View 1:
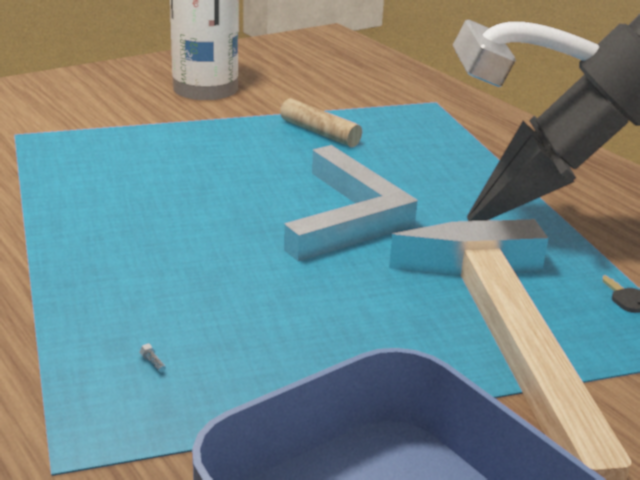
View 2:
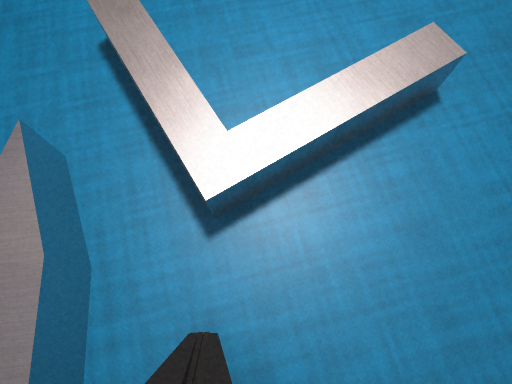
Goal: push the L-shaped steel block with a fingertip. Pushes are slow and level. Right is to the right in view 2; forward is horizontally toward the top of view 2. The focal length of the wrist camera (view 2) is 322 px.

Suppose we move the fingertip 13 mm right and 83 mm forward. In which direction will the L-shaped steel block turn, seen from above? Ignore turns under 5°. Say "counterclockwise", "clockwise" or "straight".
clockwise

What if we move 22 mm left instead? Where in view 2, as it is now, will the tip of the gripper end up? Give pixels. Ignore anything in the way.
(139, 339)

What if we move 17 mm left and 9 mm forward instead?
(155, 309)

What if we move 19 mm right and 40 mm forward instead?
(260, 222)

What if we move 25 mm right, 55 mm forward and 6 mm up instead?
(275, 178)
